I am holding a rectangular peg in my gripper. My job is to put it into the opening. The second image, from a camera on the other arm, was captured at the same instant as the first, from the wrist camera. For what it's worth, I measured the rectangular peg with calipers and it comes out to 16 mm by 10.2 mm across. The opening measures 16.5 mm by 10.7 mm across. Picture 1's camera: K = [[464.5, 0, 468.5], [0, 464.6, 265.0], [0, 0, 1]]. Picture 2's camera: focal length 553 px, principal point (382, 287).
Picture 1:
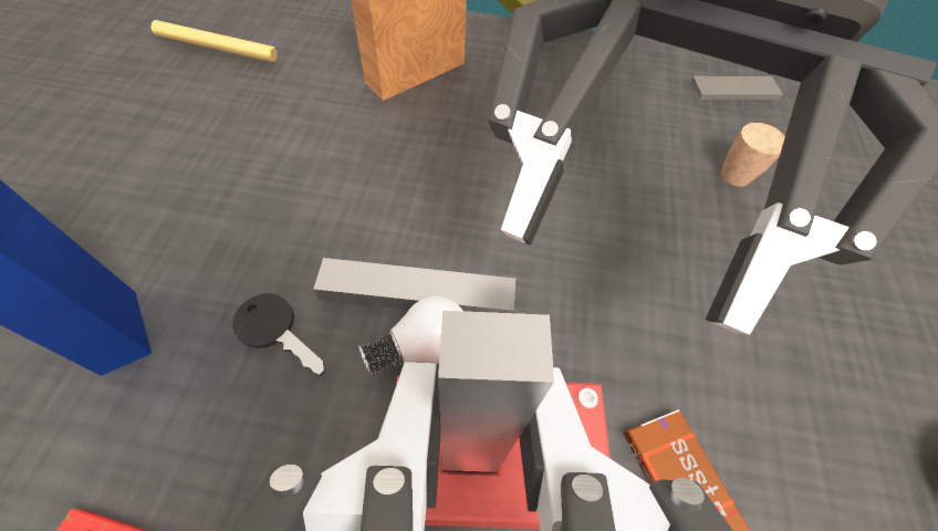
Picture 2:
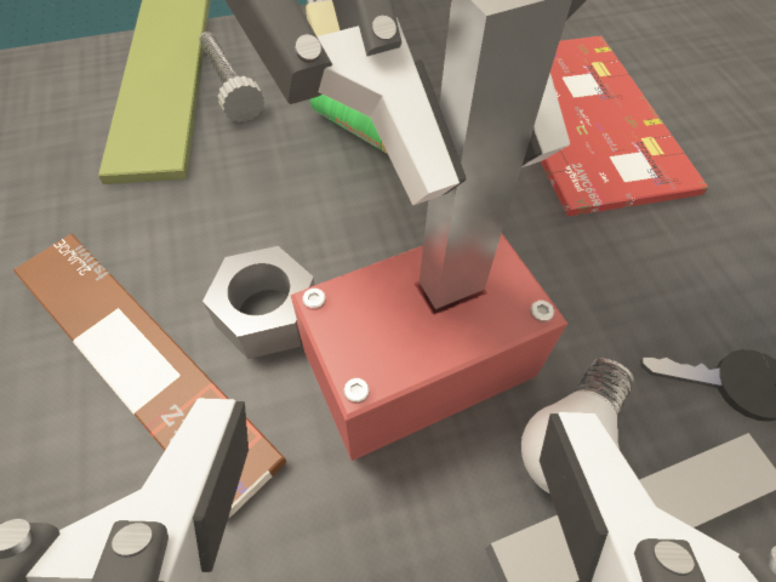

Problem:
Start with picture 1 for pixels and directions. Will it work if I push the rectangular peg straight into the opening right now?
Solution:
Yes. It's lined up and straight, so slide it straight in.
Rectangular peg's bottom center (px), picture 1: (470, 452)
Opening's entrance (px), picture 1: (470, 453)
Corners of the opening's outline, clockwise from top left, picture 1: (444, 433), (497, 435), (498, 473), (442, 471)
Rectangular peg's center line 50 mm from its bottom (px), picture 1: (480, 410)
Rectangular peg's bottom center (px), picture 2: (451, 285)
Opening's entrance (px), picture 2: (450, 288)
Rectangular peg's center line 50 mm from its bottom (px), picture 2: (478, 156)
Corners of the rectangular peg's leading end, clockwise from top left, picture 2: (419, 281), (467, 262), (484, 289), (435, 309)
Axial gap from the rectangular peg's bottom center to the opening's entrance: 1 mm
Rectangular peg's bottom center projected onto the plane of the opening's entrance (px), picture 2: (451, 287)
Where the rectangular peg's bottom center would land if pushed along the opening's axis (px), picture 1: (470, 453)
